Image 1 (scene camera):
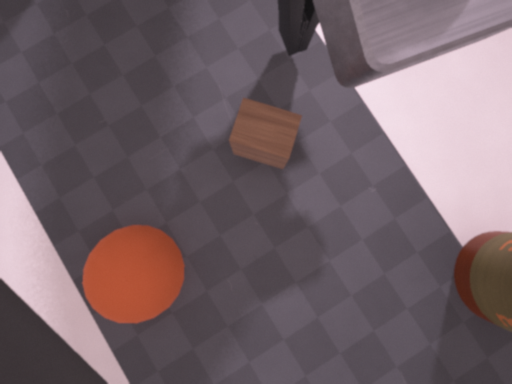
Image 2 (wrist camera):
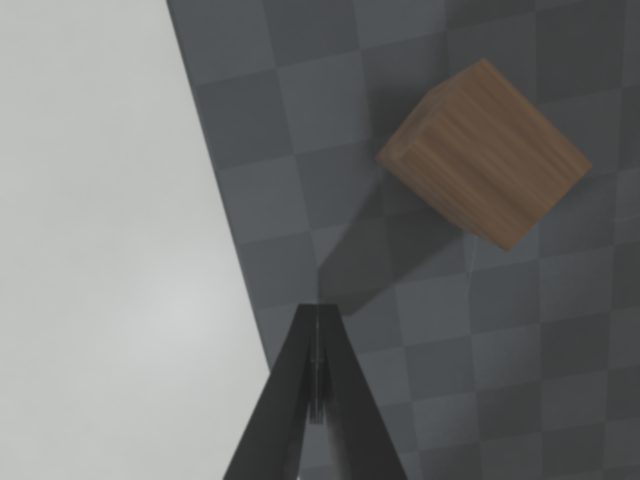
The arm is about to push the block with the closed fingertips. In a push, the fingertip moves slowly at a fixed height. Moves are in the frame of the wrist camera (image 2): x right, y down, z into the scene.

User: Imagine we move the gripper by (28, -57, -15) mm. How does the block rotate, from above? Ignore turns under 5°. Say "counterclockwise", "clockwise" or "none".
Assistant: clockwise

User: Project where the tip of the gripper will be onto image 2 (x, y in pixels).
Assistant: (407, 160)

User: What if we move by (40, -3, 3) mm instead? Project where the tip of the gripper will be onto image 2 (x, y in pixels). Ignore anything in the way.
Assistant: (425, 318)

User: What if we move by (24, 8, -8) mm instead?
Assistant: (387, 359)

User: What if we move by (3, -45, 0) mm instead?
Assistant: (325, 204)

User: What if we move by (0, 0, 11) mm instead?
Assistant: (317, 321)
